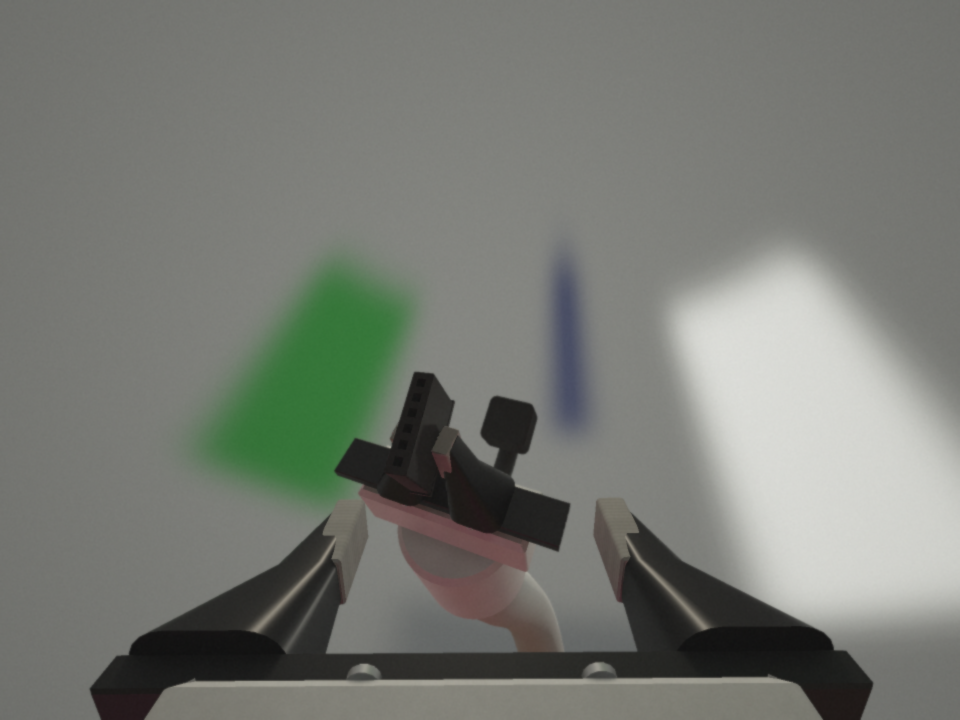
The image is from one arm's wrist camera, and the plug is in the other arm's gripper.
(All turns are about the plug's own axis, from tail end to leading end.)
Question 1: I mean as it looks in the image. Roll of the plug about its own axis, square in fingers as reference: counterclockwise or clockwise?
counterclockwise

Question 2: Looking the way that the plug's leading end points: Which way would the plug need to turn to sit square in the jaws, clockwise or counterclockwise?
counterclockwise

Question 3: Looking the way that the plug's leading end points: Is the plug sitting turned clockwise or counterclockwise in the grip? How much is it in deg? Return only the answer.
7° clockwise

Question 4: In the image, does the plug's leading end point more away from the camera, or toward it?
toward

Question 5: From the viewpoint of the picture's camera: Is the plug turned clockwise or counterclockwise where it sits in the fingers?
counterclockwise
